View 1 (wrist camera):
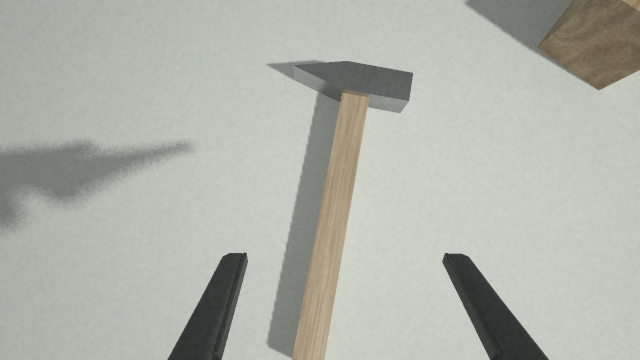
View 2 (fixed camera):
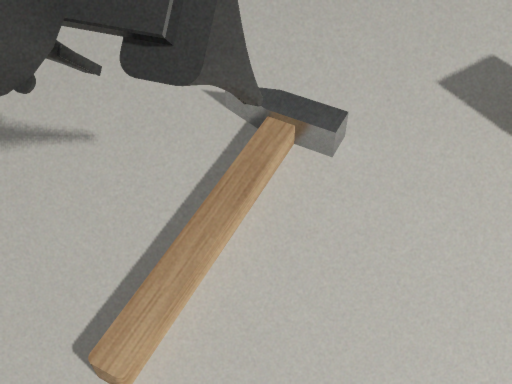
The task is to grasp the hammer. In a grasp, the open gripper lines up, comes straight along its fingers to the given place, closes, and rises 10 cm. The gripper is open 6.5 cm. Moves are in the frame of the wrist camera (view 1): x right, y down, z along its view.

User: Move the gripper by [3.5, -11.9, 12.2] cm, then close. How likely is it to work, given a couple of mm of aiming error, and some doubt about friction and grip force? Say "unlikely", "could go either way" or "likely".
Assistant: unlikely

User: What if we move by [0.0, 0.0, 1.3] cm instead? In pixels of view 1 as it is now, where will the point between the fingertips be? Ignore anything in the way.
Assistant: [342, 248]

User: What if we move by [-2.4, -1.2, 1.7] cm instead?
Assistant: [279, 215]
